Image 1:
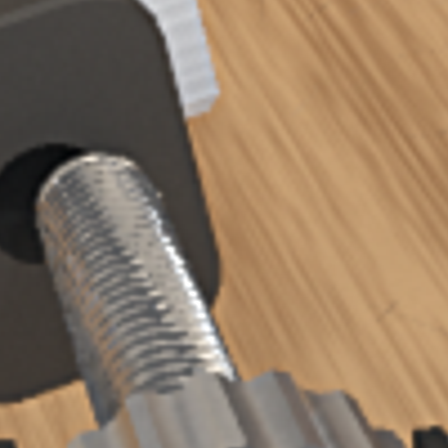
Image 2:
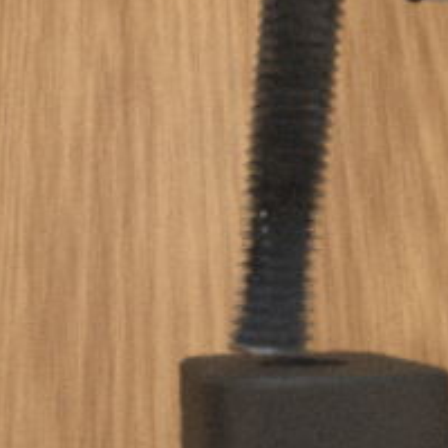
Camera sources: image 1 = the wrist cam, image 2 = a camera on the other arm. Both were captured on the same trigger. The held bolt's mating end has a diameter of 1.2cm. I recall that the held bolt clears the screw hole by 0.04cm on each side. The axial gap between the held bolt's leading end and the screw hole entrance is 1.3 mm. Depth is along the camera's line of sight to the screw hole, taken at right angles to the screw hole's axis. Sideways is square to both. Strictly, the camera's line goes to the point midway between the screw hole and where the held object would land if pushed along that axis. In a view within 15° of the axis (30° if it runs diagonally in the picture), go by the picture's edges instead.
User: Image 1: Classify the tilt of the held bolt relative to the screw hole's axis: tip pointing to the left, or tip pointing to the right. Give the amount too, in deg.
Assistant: right, 6°
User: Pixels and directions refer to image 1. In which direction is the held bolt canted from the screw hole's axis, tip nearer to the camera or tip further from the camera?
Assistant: further
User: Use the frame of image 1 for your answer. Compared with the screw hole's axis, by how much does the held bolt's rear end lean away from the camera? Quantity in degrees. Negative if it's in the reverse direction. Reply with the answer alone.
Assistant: -5
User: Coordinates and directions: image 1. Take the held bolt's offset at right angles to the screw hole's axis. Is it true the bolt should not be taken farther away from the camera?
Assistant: Yes
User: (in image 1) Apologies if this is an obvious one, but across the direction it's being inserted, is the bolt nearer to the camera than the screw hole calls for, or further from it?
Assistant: further
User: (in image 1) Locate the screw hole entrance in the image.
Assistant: [49, 204]
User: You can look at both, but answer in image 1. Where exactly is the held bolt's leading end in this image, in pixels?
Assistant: [96, 208]
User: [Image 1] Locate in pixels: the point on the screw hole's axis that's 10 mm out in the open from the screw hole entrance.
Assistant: [78, 251]
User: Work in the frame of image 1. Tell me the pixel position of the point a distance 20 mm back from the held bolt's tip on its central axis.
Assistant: [133, 307]
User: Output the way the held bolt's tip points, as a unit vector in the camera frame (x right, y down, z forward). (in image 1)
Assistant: [-0.06, -0.25, 0.97]
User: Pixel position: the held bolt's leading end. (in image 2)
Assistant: [268, 353]
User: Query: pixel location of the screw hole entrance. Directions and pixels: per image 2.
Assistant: [302, 362]
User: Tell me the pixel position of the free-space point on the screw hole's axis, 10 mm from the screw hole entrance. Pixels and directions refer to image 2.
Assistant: [298, 287]
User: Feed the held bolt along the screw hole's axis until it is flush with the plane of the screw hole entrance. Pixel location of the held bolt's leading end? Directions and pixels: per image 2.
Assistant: [269, 362]
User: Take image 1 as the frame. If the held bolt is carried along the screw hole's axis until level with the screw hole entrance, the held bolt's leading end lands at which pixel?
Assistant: [92, 202]
